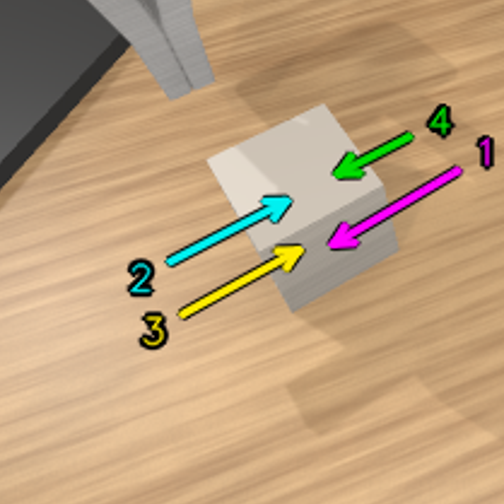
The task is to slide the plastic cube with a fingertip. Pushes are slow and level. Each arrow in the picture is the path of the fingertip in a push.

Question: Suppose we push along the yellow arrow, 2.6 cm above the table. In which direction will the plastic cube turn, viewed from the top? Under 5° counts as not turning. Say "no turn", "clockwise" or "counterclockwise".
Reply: counterclockwise
